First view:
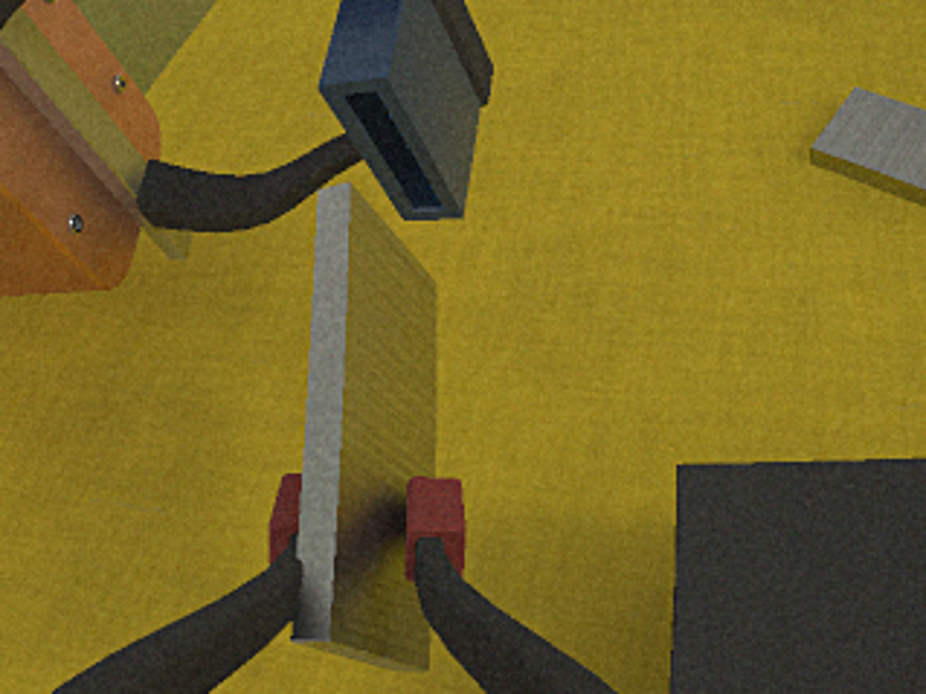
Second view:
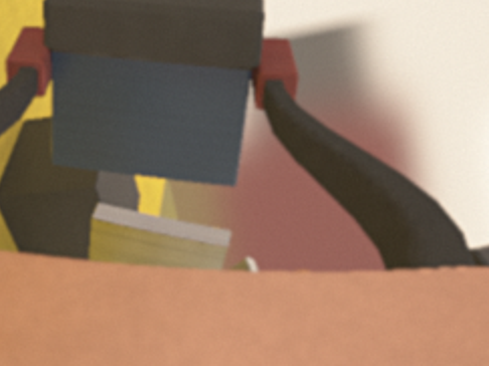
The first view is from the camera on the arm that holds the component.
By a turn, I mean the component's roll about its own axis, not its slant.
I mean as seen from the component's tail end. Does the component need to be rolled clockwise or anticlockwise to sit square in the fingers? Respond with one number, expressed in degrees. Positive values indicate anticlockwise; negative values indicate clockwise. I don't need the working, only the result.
-24
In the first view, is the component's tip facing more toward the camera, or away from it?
away
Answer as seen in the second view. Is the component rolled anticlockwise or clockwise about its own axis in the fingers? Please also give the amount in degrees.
clockwise, 24 degrees
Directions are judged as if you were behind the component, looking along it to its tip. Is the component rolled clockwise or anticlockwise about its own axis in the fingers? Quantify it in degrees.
anticlockwise, 24 degrees
